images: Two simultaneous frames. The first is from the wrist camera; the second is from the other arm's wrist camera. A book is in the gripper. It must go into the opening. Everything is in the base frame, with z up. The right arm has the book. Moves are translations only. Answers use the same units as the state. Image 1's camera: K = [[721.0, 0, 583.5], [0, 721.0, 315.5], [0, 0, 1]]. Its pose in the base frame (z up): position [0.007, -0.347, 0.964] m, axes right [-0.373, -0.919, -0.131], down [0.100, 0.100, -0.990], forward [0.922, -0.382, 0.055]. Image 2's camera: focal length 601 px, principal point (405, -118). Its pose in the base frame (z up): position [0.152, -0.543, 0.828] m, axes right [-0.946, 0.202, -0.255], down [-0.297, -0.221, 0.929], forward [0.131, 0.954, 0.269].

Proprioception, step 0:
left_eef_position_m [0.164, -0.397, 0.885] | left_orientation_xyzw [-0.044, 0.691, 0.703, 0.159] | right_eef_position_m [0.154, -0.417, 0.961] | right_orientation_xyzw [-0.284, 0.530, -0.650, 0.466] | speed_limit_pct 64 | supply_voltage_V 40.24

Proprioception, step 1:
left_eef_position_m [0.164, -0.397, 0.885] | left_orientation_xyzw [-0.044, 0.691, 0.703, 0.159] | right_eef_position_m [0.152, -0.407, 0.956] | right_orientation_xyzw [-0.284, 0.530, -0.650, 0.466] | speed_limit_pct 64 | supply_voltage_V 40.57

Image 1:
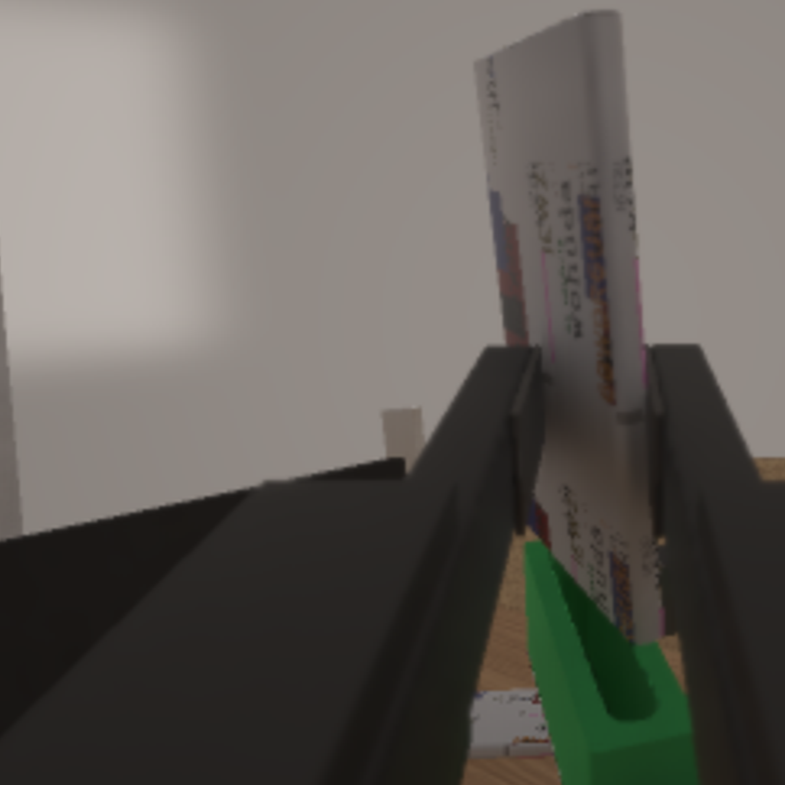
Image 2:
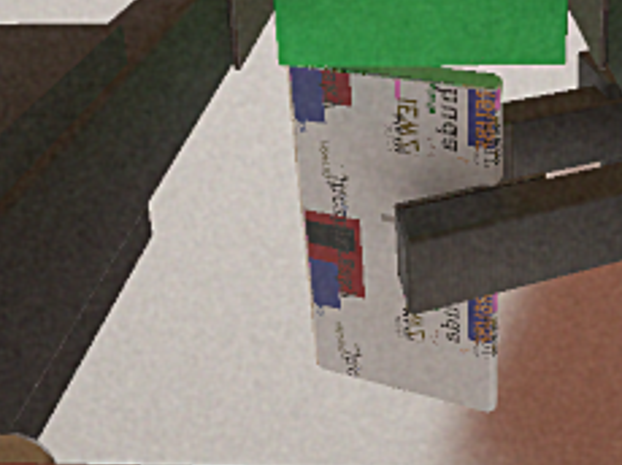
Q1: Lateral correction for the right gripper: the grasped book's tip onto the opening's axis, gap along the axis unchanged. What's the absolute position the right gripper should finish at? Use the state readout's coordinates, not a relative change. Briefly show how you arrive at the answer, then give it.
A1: Now at [0.152, -0.407, 0.956]
Move by [-0.008, 0.001, -0.002]
x: 0.152 - 0.008 = 0.144
y: -0.407 + 0.001 = -0.406
z: 0.956 - 0.002 = 0.954
=> [0.144, -0.406, 0.954]
